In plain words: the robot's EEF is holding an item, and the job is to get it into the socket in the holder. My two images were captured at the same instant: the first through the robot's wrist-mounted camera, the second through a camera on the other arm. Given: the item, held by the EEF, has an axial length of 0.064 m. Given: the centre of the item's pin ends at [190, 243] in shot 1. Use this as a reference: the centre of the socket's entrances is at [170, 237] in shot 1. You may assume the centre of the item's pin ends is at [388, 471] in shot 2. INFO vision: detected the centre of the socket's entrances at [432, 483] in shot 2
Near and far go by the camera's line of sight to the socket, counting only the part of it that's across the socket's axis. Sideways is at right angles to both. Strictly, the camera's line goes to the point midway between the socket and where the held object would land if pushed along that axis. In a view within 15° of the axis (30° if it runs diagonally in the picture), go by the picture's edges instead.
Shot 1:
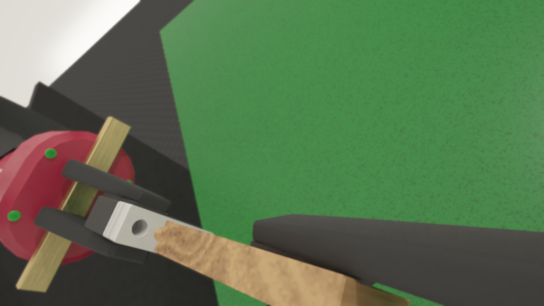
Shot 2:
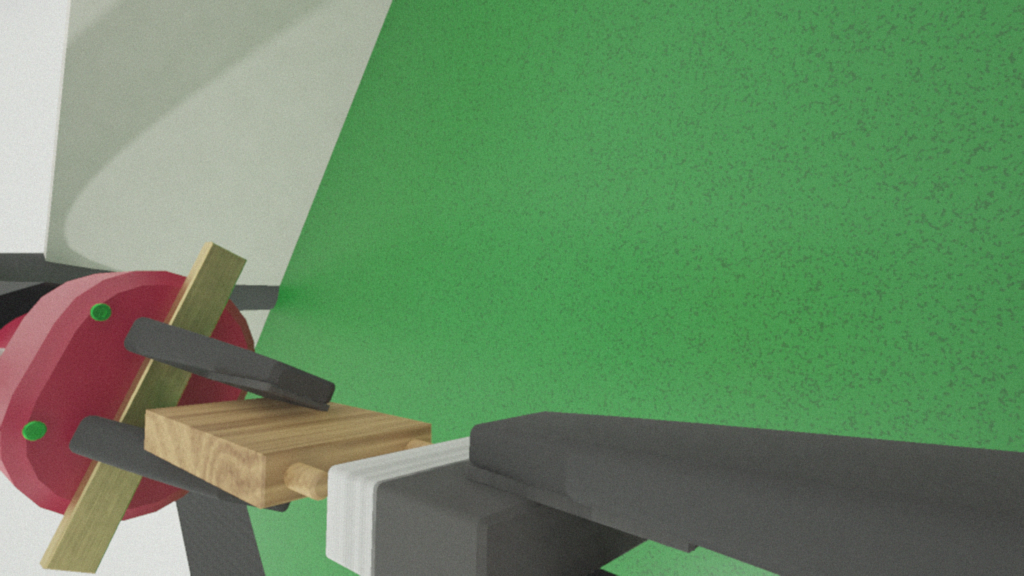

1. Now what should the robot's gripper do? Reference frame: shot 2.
It's lined up and straight, so push it straight in.
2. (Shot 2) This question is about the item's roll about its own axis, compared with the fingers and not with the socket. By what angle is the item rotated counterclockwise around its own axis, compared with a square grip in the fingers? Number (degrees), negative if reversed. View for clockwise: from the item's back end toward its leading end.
-23
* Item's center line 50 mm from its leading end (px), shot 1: [319, 291]
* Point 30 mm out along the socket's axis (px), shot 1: [225, 258]
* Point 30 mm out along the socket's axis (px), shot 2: [327, 449]
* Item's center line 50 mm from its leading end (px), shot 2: [252, 427]
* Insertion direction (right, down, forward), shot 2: [0.75, -0.01, -0.66]
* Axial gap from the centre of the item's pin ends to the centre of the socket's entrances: 11.5 mm
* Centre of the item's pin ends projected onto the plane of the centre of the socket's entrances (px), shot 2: [433, 486]
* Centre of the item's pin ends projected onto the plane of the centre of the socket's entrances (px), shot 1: [171, 236]
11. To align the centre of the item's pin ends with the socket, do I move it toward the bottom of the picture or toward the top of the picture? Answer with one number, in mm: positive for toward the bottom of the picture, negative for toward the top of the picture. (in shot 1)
+0.4
